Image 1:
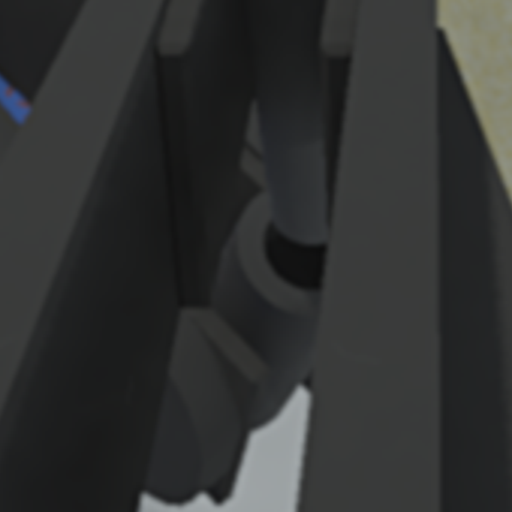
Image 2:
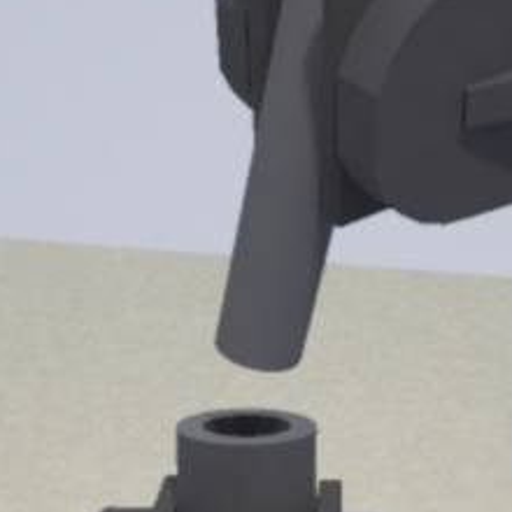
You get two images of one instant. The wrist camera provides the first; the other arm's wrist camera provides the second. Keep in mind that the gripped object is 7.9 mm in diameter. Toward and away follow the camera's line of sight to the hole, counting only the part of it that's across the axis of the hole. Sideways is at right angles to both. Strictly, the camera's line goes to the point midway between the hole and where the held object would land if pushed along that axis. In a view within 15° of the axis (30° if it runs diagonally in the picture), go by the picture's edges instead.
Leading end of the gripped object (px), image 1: (315, 203)
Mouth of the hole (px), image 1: (306, 247)
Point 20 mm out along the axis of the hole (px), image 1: (382, 124)
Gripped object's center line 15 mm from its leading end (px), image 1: (304, 91)
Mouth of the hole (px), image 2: (246, 425)
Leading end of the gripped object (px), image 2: (258, 348)
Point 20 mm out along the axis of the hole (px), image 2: (246, 203)
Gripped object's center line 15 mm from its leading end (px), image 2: (293, 193)
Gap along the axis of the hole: 7 mm
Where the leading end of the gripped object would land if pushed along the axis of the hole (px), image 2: (258, 428)
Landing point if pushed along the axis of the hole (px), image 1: (289, 245)

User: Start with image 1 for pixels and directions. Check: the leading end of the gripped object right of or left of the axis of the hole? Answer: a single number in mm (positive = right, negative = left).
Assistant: -1

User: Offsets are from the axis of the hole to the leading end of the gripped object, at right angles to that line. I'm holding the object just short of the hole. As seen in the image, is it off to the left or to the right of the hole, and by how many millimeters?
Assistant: To the left, 1 mm

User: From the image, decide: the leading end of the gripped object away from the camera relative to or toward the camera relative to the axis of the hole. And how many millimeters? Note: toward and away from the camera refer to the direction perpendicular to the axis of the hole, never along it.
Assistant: 1 mm toward

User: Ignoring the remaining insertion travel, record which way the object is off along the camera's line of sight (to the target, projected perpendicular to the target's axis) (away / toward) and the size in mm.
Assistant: Toward, 1 mm

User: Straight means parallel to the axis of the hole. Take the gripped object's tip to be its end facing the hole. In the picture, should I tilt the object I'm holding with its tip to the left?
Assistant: Yes

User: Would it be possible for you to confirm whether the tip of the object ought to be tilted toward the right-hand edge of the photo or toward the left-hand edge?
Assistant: It ought to be tilted toward the left-hand edge.

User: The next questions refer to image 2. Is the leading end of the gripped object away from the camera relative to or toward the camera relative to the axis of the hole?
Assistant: Toward

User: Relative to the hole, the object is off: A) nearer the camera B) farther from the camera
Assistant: A
